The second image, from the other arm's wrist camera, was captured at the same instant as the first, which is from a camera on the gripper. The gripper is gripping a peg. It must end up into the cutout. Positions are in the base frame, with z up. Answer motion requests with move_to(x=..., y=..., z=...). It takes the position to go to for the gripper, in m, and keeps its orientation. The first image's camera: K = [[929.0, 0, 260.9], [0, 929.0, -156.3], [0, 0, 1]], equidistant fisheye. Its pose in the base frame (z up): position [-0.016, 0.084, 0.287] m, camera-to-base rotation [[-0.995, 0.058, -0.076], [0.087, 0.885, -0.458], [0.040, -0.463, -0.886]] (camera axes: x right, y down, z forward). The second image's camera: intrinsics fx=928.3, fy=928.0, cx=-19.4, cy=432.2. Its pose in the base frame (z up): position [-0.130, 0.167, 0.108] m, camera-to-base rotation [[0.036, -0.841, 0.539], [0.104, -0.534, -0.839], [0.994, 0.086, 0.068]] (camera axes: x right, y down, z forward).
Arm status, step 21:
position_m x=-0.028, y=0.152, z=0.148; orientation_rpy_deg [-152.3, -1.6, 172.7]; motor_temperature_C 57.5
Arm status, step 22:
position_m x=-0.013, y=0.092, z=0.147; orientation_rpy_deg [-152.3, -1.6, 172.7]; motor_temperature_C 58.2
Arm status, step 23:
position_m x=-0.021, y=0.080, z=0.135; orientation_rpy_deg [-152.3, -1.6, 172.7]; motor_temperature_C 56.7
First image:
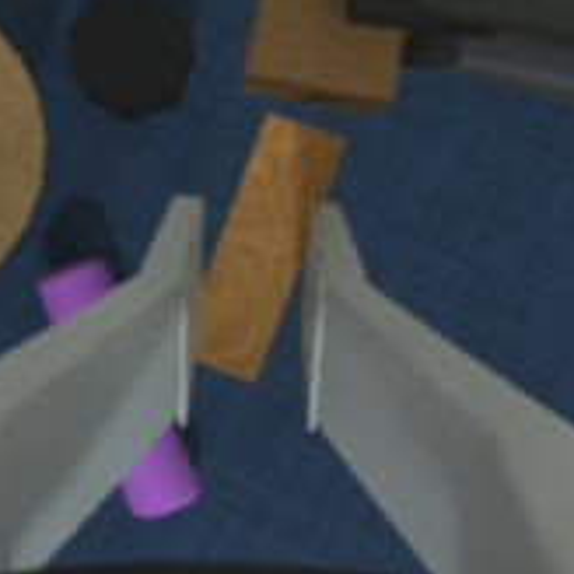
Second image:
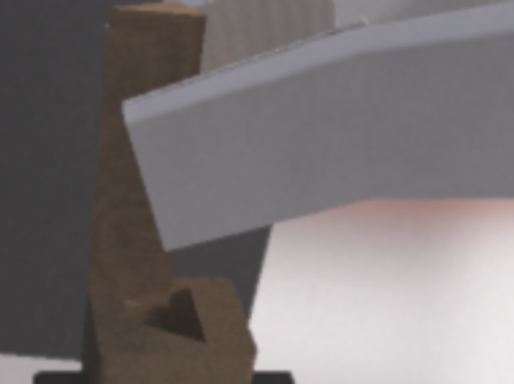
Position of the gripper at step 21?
x=-0.028, y=0.152, z=0.148
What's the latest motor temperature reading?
56.7 C
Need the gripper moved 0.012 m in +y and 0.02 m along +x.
move_to(x=-0.001, y=0.092, z=0.135)
